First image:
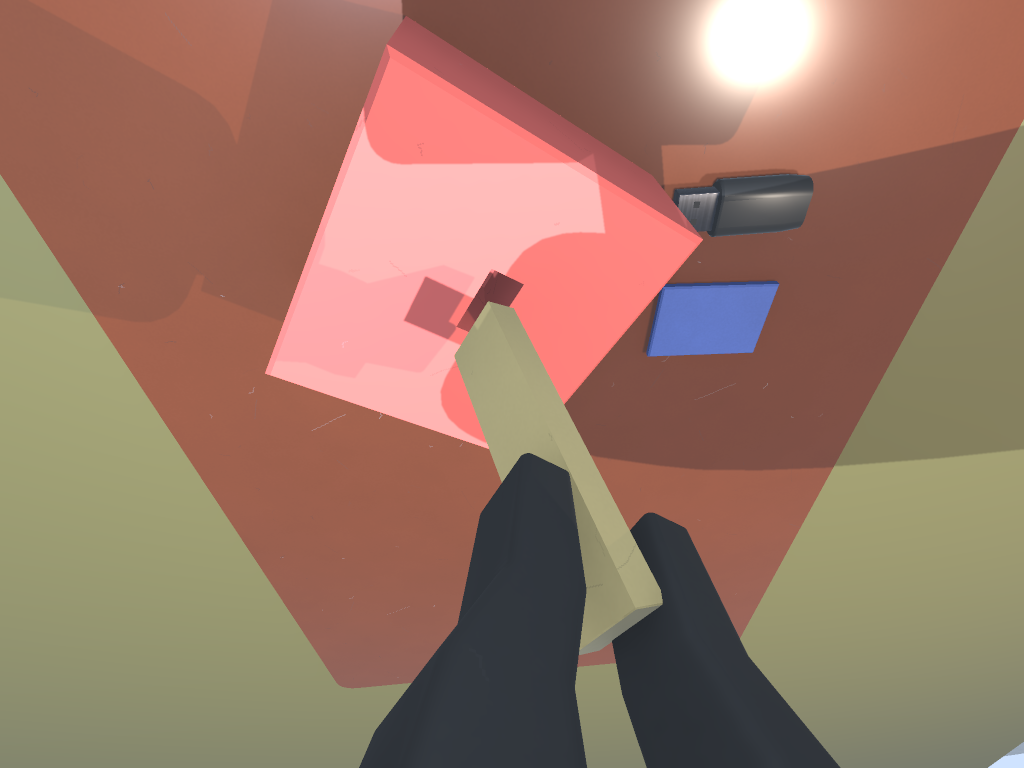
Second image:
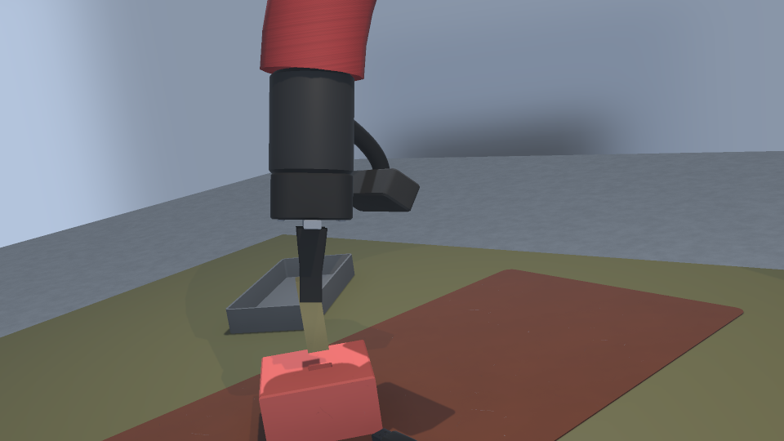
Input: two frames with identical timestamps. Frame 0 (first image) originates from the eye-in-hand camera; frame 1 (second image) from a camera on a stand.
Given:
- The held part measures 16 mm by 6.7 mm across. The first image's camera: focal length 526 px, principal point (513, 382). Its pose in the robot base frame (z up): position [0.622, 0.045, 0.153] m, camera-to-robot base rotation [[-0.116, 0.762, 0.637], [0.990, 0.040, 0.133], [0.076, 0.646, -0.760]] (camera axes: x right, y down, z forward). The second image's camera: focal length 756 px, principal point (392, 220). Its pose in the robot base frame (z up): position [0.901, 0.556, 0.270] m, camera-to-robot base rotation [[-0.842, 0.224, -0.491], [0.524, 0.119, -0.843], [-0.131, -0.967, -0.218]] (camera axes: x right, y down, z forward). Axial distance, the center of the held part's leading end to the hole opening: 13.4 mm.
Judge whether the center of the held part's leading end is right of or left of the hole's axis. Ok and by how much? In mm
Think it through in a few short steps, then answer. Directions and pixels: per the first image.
Tip at (483, 331), hole at (489, 306)
Gap along the axis ≈ 13.4 mm
Pushed straight in, it lands at (481, 299)
Its miss has a component of 7.7 px left
Scale that way ≈ 4.16 px/mm
Offset = 7.7 / 4.16 = 1.9 mm
Final answer: Left, 1.9 mm

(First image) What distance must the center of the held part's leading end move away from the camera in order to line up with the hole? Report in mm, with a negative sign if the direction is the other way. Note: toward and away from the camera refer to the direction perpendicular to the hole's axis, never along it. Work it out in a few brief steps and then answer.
The first image: tip at (483, 331), hole at (489, 306)
The second image: tip at (318, 348), hole at (320, 366)
Let g be the gap along the axis, d the offset away from the first image's camera, and s the offset to the right in the first image
s ≈ -1.8 mm
In the first image it looks 5.5 mm out along the axis: 0.53 g + 0.85 d + 0.01 s = 5.5
In the second image it looks 13.4 mm out along the axis: 0.92 g - 0.2 d - 0.33 s = 13.4
Solving: g = 13.5 mm, d = -1.9 mm
Final answer: 1.9

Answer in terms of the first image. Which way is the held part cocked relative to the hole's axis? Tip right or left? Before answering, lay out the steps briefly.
Tip at (483, 331)
50 mm back along its center line: (573, 535)
If it were straight, that would be at (493, 525)
The difference has a component of 82.2 px right
At about 6.45 px/mm, that's 82.2 / 6.45 = 12.7 mm
Its tail end leans asin(12.7 / 50) = 15° that way, so its tip points left
Final answer: Left

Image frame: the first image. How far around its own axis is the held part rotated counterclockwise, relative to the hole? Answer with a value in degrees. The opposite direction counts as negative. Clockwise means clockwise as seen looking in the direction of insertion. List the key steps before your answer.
Across its tip, its midline runs from (466, 357) to (500, 304)
Matched to the hole, that would run from (466, 357) to (500, 304)
So it's rolled about 0°
Final answer: 0

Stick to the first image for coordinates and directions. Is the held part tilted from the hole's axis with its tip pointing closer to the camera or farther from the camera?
Closer

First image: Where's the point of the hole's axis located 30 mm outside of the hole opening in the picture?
(495, 387)

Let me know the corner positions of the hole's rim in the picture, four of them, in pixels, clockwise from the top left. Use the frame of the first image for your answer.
(491, 268), (524, 284), (487, 339), (456, 326)

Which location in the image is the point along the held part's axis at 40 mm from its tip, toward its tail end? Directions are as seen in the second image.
(311, 306)

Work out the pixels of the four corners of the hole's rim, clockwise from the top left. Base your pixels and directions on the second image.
(308, 366), (331, 362), (332, 366), (308, 371)

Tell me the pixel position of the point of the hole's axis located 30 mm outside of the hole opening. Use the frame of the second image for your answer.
(314, 329)

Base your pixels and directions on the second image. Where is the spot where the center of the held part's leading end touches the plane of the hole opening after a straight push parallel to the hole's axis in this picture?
(320, 365)
